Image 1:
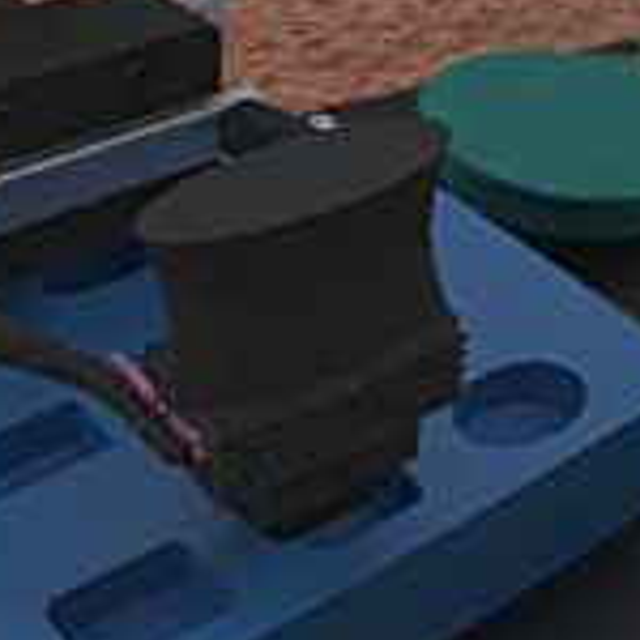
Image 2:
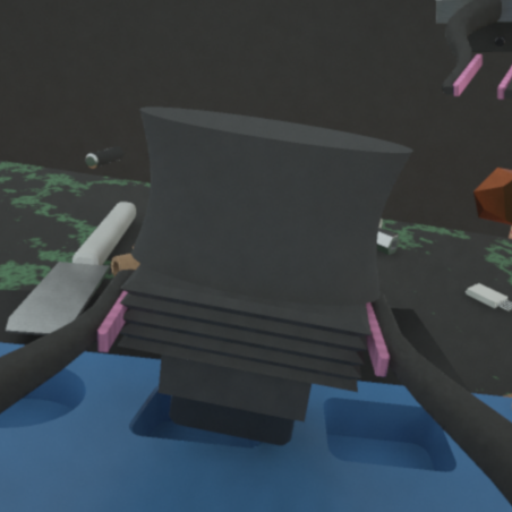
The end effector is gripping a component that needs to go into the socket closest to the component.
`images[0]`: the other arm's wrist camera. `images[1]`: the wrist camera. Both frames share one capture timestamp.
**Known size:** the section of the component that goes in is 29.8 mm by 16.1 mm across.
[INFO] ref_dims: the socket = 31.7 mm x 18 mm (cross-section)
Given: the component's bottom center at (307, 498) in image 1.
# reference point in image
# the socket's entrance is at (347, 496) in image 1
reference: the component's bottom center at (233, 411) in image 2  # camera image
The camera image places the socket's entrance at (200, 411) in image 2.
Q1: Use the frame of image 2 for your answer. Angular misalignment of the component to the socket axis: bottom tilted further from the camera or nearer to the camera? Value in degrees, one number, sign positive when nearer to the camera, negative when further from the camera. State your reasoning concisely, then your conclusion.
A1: Bottom at (233, 411)
50 mm back along its center line: (259, 229)
If it were straight, that would be at (252, 227)
The difference has a component of 1.5 px nearer to the camera
At about 1.69 px/mm, that's 1.5 / 1.69 = 0.9 mm
Its upper end leans asin(0.9 / 50) = 1° that way, so its bottom points further from the camera
Answer: -1
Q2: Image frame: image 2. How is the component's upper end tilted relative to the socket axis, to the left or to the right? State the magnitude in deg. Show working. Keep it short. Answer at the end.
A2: Bottom at (233, 411)
50 mm back along its center line: (259, 229)
If it were straight, that would be at (252, 227)
The difference has a component of 7.7 px to the right
At about 4.45 px/mm, that's 7.7 / 4.45 = 1.7 mm
Its upper end leans asin(1.7 / 50) = 2° that way, so its bottom points to the left
Answer: right, 2 deg
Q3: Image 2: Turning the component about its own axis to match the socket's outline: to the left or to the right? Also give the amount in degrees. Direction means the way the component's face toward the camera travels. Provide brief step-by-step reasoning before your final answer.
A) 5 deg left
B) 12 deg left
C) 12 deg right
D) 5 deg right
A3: Across its bottom, its midline runs from (180, 400) to (288, 422)
Matched to the socket, that would run from (179, 403) to (288, 418)
So it's rolled about 5° to the left
Answer: D
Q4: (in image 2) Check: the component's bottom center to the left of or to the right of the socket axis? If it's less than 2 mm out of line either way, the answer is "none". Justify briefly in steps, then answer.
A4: Bottom at (233, 411), socket at (200, 411)
Gap along the axis ≈ 3.0 mm
Pushed straight in, it lands at (232, 421)
Its miss has a component of 32.8 px to the right
Scale that way ≈ 3.9 px/mm
Offset = 32.8 / 3.9 = 8.4 mm
Answer: right
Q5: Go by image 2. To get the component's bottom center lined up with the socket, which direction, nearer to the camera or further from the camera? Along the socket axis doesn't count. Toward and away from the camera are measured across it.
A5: further
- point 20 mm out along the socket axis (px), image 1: (352, 422)
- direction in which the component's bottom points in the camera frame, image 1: [0.06, 0.75, 0.66]
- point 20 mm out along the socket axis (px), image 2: (205, 344)
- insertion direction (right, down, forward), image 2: [-0.10, 0.96, 0.26]
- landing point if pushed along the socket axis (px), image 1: (306, 509)
